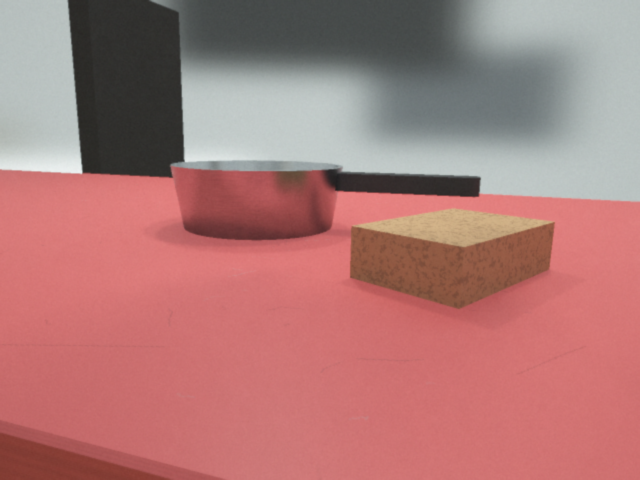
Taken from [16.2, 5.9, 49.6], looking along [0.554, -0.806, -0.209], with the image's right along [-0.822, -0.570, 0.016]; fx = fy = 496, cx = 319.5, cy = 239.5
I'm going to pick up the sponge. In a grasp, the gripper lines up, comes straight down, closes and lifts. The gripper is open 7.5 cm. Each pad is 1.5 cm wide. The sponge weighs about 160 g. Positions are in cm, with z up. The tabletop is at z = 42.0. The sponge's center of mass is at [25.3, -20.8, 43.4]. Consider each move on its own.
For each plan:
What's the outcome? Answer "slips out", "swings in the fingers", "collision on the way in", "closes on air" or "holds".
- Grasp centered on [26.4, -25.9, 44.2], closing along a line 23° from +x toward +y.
slips out
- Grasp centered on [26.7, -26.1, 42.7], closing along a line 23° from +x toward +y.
slips out
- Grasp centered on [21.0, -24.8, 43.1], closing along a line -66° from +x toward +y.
slips out
